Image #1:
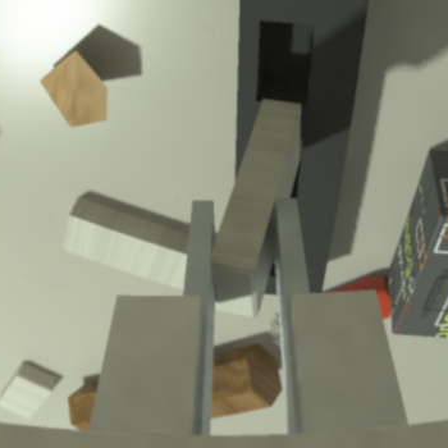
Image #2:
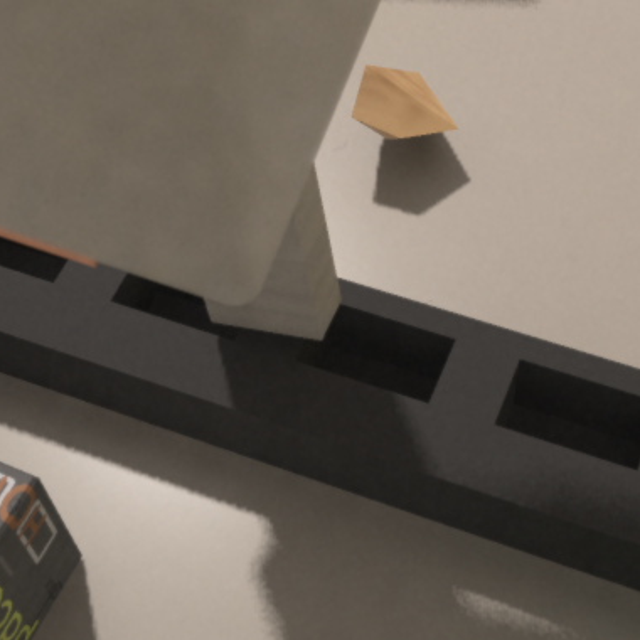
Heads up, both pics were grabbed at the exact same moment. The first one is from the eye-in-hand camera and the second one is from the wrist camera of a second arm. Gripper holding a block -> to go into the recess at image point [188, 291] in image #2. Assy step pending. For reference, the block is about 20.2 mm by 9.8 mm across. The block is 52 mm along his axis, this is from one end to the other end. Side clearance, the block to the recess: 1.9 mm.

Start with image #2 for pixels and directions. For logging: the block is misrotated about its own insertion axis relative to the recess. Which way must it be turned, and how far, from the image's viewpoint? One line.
clockwise 3 degrees
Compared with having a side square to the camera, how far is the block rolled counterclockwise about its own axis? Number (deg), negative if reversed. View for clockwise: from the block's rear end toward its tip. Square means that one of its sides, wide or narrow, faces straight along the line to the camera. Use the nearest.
-32
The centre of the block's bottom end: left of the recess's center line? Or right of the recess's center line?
right
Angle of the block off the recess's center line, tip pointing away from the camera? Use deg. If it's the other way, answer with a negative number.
-11
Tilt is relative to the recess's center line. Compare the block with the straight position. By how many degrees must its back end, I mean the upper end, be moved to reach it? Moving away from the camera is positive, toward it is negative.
-11°
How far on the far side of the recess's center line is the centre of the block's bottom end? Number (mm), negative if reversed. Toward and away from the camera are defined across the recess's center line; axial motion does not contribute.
-10.7
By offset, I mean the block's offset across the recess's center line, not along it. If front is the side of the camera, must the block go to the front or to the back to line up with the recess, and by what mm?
To the back, 10.7 mm.
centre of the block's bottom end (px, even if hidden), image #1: [282, 127]
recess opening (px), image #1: [276, 170]
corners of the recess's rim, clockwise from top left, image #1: [254, 135], [303, 139], [296, 202], [251, 198]
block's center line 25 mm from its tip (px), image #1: [261, 199]
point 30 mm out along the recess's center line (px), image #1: [267, 247]
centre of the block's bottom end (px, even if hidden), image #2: [277, 314]
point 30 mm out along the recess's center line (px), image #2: [159, 177]
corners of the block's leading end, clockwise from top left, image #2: [237, 290], [335, 305], [319, 339], [219, 322]
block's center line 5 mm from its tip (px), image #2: [271, 293]
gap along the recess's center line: 3.0 mm
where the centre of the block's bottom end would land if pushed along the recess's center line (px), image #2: [278, 323]
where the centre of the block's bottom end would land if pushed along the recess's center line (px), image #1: [283, 120]
